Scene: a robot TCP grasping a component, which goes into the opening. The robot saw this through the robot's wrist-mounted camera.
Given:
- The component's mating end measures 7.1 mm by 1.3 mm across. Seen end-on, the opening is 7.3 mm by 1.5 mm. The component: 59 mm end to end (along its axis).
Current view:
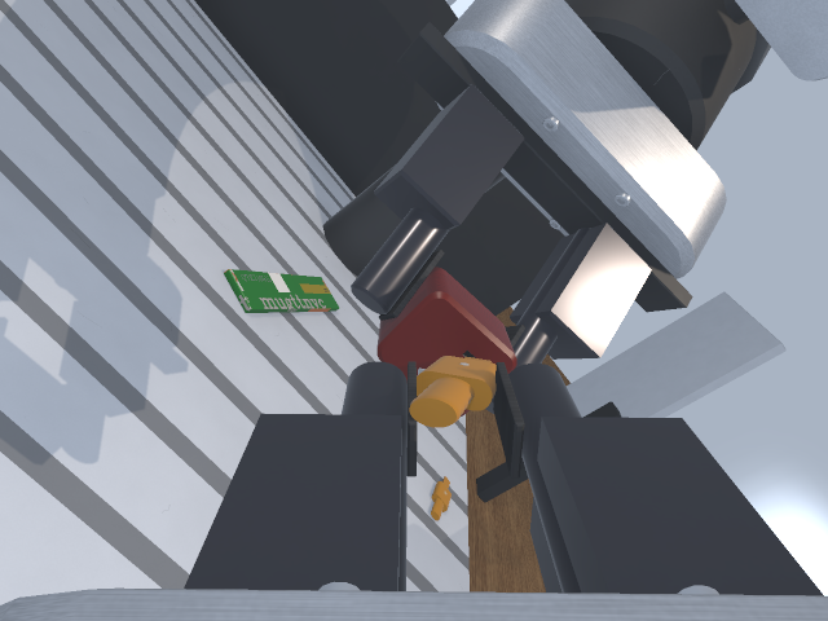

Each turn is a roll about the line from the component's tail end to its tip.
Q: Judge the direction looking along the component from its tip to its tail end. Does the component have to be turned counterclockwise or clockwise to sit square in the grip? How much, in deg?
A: clockwise, 6°
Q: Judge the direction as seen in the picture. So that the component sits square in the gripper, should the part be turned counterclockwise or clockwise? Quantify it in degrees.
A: counterclockwise, 6°
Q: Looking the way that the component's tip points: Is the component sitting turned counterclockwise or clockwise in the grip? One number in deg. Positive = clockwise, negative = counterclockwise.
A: 6
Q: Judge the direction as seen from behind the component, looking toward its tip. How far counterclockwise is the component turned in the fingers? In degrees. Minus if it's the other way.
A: -6
